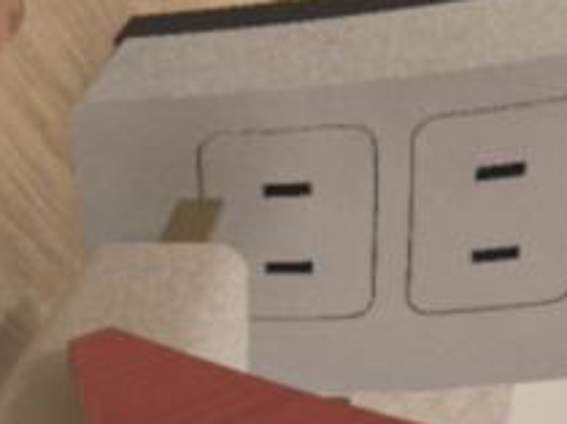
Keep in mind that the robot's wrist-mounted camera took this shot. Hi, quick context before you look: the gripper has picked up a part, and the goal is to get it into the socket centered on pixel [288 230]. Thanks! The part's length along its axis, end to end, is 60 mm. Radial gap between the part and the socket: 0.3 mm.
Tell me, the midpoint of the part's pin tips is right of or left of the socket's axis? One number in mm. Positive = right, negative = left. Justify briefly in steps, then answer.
Tip at x=204, y=241, socket at x=288, y=230
Gap along the axis ≈ 2.5 mm
Pushed straight in, it lands at x=208, y=231
Its miss has a component of 75.6 px left
Scale that way ≈ 6.85 px/mm
Offset = 75.6 / 6.85 = 11.0 mm
Answer: -11.0

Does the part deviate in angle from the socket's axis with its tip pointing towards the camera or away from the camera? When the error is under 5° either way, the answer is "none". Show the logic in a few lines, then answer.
If it were straight, the part would be seen about 35° from end-on
It's seen about 34° from end-on
Its back end leans 35 - 34 = 1° towards the camera, so its tip points away from the camera
Answer: none

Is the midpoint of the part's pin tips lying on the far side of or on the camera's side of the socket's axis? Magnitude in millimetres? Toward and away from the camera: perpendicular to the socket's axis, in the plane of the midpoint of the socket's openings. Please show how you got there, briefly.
Tip at x=204, y=241, socket at x=288, y=230
Gap along the axis ≈ 2.5 mm
Pushed straight in, it lands at x=208, y=231
Its miss has a component of 22.7 px away from the camera
Scale that way ≈ 6.11 px/mm
Offset = 22.7 / 6.11 = 3.7 mm
Answer: Far side, 3.7 mm
